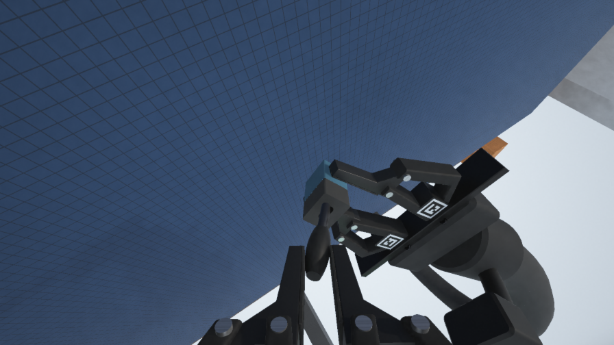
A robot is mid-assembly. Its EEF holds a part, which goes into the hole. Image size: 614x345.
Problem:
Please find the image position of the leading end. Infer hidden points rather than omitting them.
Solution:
(325, 209)
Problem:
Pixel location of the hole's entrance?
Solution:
(325, 213)
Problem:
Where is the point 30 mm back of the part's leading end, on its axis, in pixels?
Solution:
(315, 263)
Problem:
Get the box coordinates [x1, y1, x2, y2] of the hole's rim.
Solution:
[318, 206, 333, 219]
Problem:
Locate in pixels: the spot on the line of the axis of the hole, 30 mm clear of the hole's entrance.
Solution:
(327, 261)
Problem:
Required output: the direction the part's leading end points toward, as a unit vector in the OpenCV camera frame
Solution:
[0.20, -0.64, 0.74]
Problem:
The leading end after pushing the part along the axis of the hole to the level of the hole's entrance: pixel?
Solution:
(325, 204)
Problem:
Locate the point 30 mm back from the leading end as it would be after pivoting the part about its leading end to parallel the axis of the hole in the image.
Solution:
(327, 259)
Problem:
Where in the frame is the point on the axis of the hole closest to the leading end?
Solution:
(325, 217)
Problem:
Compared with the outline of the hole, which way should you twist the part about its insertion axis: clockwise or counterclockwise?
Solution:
Twist it clockwise.
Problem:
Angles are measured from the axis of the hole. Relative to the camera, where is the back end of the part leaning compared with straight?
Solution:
Away from the camera
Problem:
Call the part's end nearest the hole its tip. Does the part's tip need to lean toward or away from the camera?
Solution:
It needs to lean away from the camera.
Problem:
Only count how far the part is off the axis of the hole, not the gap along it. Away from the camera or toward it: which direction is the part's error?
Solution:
Toward the camera.
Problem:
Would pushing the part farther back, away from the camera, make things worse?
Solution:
No
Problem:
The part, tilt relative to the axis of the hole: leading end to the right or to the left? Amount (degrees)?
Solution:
right, 9.4°
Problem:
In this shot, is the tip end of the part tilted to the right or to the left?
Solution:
It's tilted to the right.
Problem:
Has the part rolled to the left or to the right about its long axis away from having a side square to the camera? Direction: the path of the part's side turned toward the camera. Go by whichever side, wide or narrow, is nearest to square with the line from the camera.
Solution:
left
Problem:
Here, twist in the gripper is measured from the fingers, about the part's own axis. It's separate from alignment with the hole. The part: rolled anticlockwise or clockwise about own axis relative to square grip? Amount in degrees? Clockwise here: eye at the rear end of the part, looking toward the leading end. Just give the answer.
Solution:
anticlockwise, 0.3°
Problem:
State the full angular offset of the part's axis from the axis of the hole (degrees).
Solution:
11.2°
